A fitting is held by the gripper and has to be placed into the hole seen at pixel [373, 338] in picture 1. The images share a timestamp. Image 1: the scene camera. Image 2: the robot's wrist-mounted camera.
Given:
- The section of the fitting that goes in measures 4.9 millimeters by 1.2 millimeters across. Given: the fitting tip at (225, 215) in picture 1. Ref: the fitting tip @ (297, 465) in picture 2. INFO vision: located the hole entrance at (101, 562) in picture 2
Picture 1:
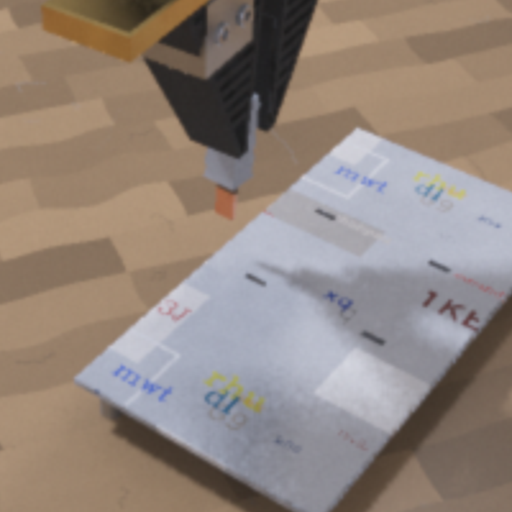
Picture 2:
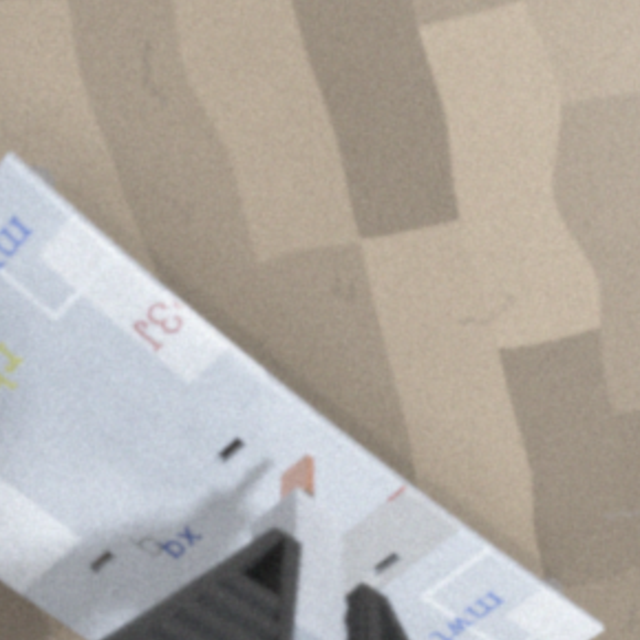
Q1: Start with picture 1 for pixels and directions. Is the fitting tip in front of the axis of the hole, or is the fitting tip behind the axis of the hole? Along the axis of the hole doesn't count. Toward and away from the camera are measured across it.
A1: Behind
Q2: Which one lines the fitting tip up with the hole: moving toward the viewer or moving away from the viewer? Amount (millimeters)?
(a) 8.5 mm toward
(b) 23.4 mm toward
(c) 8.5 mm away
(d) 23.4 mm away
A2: b
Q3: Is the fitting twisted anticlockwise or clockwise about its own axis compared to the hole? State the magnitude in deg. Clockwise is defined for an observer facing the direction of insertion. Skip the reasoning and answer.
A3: Clockwise, 2°
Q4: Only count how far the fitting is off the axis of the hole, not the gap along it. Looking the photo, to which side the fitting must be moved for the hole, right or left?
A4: Right
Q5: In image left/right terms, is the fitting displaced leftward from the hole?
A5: Yes
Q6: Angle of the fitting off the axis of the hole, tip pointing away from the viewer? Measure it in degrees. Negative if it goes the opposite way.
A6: -2
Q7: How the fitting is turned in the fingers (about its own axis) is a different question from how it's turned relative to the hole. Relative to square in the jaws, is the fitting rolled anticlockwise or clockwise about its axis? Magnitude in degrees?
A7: Clockwise, 5°
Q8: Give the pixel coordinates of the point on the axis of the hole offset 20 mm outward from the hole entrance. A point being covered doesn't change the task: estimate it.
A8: (383, 267)
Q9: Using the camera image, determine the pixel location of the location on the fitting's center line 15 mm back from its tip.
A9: (229, 160)
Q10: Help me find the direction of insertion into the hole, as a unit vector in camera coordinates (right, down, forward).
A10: [-0.02, 0.81, 0.58]
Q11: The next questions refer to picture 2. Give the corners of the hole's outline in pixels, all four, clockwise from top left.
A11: (87, 567), (107, 550), (116, 556), (96, 573)
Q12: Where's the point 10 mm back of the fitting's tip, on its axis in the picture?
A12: (296, 517)
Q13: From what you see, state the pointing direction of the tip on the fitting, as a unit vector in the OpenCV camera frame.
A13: [-0.11, -0.36, 0.93]
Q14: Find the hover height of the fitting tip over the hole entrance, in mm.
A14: 10.8 mm
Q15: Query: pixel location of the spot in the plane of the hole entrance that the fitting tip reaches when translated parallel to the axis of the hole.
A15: (302, 418)
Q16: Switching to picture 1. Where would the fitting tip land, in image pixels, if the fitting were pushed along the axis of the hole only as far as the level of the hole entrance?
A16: (223, 251)
